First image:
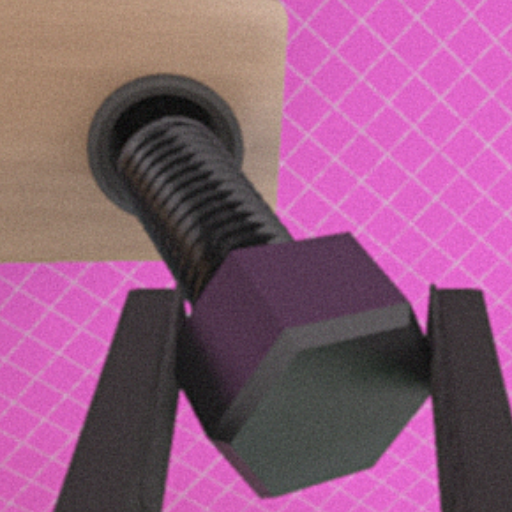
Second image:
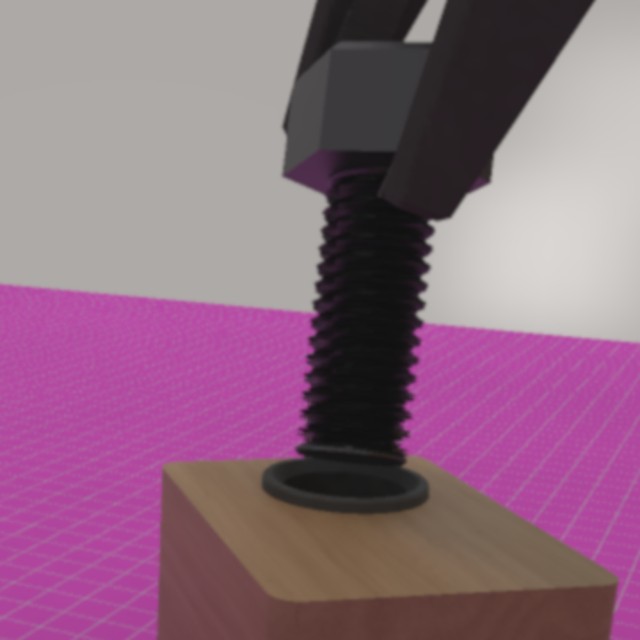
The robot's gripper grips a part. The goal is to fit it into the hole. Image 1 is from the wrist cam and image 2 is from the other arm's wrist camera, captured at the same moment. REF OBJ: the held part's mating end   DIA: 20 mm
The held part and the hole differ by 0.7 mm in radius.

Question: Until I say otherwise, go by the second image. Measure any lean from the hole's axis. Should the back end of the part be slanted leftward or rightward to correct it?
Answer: It should be slanted leftward.
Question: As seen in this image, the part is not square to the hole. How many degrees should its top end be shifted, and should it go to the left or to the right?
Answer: 2 degrees, to the left
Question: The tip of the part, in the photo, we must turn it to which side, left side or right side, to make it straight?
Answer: right
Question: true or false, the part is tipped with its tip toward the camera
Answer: true
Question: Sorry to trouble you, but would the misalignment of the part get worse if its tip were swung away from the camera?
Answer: No
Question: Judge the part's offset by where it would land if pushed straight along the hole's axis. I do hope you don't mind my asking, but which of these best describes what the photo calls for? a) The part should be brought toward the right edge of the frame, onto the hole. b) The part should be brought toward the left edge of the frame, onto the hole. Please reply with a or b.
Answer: b
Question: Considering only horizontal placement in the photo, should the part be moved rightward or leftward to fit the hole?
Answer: It should be moved leftward.
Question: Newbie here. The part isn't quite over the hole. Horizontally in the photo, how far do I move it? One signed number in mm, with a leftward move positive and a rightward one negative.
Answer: +1 mm
